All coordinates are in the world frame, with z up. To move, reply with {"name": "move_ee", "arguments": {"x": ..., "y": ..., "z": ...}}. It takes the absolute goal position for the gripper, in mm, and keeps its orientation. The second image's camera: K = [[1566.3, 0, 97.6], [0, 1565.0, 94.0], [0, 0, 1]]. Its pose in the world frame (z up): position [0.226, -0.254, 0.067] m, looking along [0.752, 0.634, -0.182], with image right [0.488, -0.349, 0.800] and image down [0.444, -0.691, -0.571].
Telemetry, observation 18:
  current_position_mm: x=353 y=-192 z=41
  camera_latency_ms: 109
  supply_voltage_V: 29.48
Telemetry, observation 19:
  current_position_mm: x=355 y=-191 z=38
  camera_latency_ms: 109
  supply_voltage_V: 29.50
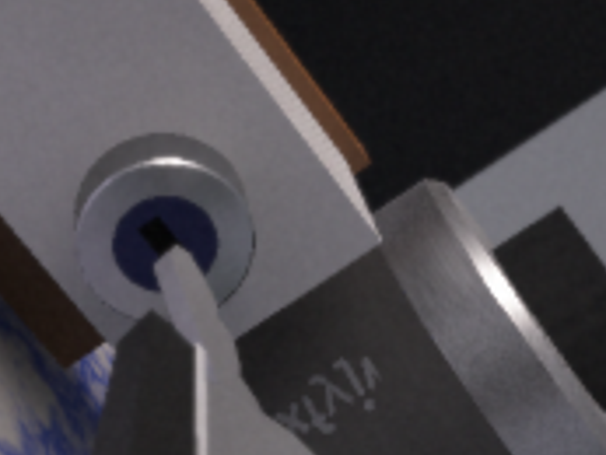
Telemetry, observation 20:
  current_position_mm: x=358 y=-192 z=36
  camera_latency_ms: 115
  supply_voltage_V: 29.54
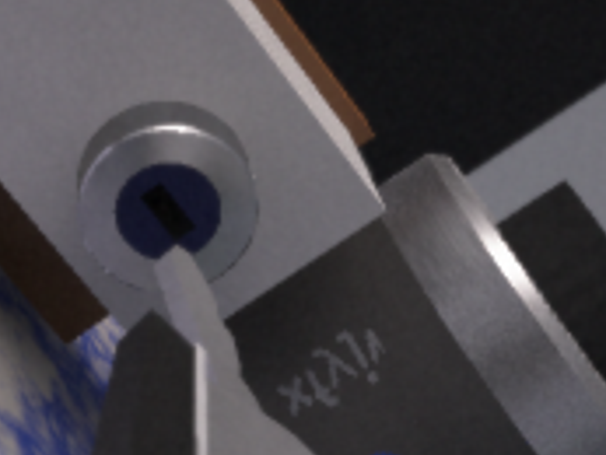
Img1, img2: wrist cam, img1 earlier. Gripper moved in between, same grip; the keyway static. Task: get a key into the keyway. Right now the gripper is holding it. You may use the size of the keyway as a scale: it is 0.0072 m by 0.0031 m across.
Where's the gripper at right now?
x=358 y=-192 z=36
